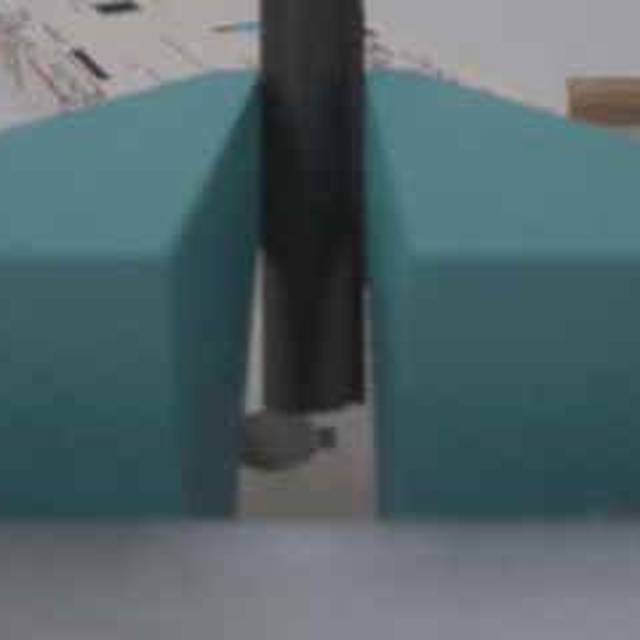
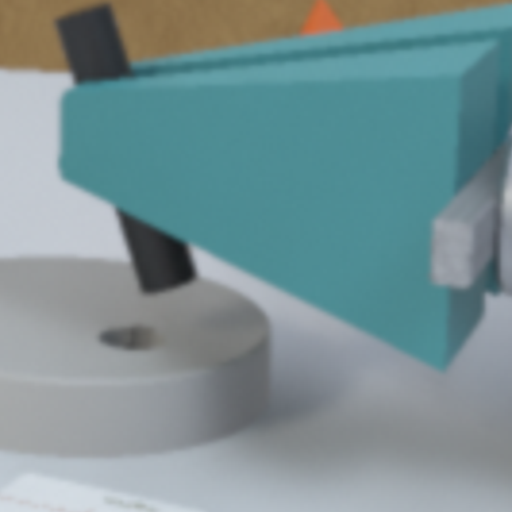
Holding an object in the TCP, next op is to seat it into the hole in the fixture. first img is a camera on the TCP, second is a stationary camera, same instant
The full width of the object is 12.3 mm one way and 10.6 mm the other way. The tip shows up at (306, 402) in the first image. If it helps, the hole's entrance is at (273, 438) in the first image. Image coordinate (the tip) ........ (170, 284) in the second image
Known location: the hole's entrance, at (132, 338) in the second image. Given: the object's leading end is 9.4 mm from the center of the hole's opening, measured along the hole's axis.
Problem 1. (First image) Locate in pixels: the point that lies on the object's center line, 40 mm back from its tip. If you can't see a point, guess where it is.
(304, 58)
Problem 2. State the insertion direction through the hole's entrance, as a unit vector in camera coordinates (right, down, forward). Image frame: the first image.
[0.00, 0.93, 0.36]
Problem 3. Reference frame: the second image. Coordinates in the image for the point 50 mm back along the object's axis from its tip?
(82, 13)
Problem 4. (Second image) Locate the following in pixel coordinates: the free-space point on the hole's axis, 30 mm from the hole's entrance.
(138, 172)
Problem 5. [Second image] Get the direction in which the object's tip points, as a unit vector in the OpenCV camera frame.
[0.31, 0.95, 0.00]
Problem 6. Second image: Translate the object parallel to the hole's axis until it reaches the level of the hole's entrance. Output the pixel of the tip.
(168, 336)
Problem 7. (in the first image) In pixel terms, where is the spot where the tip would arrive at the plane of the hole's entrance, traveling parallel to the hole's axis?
(307, 467)
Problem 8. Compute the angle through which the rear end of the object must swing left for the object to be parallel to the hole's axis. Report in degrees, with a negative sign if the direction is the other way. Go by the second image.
-20
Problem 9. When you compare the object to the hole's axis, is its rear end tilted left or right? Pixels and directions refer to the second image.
Left
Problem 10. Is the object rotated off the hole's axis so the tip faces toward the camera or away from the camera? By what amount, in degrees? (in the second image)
Toward, 6 degrees
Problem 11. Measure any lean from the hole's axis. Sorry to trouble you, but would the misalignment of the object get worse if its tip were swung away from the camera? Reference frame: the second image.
No
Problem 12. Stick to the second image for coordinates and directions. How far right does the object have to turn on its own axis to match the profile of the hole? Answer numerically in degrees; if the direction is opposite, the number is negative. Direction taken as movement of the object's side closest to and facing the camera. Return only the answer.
+2
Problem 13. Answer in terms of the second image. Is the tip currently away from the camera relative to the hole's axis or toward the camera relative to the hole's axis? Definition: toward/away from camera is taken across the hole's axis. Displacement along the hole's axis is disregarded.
Away
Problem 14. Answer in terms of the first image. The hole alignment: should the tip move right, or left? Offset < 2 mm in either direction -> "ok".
Left
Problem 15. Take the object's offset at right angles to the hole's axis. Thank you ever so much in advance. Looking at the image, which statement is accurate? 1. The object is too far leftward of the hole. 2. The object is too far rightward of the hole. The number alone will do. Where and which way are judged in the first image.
2
